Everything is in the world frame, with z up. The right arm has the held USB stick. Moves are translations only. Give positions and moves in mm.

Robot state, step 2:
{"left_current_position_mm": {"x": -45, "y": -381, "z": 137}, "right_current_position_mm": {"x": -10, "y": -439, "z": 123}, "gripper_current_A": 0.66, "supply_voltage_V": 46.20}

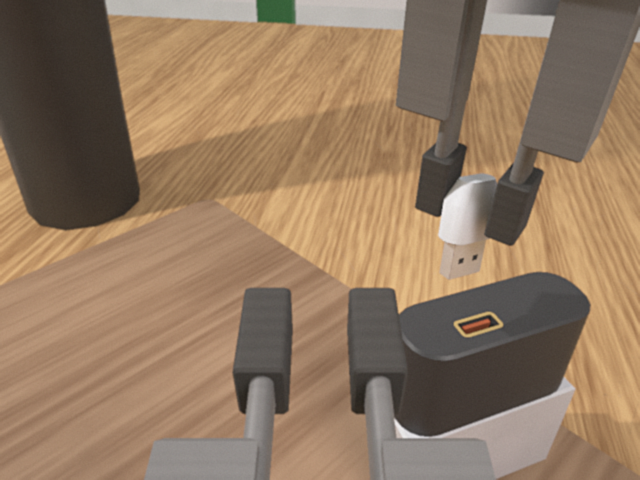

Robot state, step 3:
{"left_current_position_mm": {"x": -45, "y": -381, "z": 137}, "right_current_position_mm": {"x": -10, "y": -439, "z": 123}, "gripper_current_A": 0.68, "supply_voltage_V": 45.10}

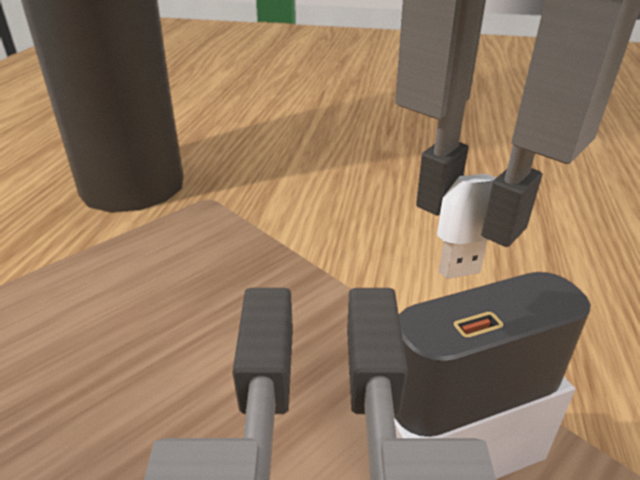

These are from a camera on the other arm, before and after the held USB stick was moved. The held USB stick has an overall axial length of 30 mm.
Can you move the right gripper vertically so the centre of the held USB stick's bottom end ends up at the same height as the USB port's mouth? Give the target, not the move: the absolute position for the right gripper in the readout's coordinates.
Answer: {"x": -10, "y": -439, "z": 103}

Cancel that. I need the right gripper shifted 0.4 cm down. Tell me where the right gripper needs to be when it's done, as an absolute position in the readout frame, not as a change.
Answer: {"x": -10, "y": -439, "z": 119}
